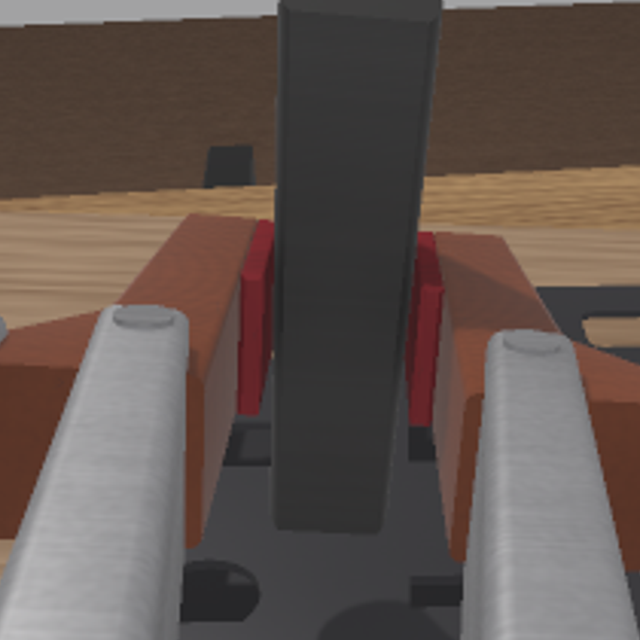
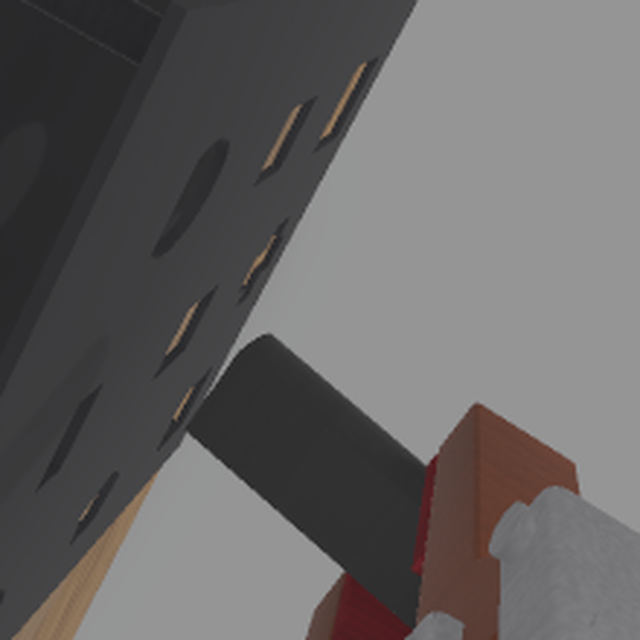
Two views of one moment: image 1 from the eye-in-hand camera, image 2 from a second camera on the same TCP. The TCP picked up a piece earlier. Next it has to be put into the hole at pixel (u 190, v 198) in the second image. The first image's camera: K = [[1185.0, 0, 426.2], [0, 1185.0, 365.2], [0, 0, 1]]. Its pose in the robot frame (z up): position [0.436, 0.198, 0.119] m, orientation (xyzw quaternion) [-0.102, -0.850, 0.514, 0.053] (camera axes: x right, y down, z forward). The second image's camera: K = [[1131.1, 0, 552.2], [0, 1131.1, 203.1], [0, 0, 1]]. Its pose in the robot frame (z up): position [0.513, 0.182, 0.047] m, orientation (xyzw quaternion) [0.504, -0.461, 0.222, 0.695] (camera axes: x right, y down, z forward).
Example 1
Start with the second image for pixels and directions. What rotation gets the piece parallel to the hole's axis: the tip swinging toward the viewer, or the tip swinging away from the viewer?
Toward
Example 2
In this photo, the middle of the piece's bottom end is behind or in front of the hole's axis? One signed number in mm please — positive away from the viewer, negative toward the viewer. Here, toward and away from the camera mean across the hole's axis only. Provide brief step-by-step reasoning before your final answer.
The second image: tip at (229, 381), hole at (190, 198)
The first image: tip at (328, 507), hole at (198, 597)
Let g be the gap along the axis, d the offset away from the second image's camera, and s the offset downward in the second image
s ≈ 16.5 mm
In the second image it looks 15.1 mm out along the axis: 0.98 g + 0.2 d - 0.01 s = 15.1
In the first image it looks 17.6 mm across the axis (right is positive): 0.62 d + 0.79 s = 17.6
Solving: g = 14.1 mm, d = 7.4 mm
=> 7.4
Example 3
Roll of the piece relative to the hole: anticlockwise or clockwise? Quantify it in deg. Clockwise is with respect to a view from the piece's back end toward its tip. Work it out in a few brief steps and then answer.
Across its tip, its midline runs from (197, 427) to (261, 335)
Matched to the hole, that would run from (197, 427) to (261, 335)
So it's rolled about 0°
=> 0°
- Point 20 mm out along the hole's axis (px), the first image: (181, 471)
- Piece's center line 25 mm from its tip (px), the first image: (338, 358)
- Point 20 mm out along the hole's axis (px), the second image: (341, 282)
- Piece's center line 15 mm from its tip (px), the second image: (322, 462)
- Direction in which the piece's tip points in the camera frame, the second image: [-0.78, -0.62, 0.12]
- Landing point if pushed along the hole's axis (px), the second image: (126, 325)
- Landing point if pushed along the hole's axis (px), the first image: (334, 594)
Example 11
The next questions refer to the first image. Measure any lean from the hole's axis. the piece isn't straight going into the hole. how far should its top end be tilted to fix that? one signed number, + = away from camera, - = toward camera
+13°
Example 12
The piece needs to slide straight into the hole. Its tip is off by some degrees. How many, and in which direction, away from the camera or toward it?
13 degrees, away from the camera.
